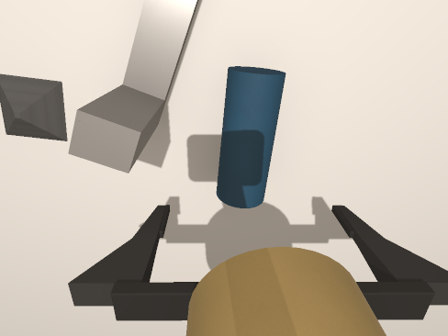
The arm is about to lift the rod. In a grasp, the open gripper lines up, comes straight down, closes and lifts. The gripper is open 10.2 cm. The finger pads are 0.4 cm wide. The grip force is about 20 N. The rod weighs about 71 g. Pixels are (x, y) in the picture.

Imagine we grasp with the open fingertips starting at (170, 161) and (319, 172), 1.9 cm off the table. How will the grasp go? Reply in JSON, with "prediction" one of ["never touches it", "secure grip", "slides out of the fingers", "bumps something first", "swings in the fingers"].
{"prediction": "secure grip"}
